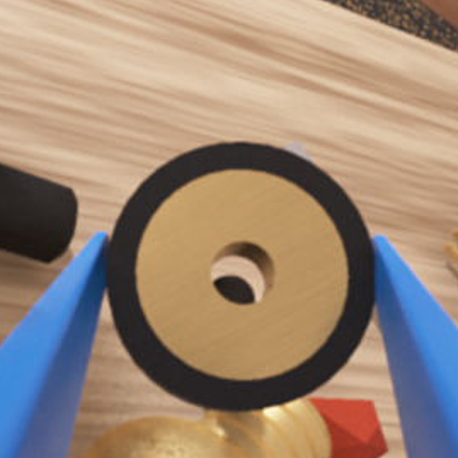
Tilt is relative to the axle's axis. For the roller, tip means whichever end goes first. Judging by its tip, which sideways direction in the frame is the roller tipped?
Left
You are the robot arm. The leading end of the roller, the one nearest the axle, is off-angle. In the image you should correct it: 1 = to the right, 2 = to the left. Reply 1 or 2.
1
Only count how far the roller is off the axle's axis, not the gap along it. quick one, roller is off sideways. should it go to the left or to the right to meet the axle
to the left
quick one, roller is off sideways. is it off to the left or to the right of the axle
to the right
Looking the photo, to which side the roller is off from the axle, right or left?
Right
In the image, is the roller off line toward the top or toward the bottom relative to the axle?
Toward the top
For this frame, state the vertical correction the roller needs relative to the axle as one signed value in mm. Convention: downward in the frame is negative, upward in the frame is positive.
-2.1 mm
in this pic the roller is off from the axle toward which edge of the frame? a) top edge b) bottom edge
a
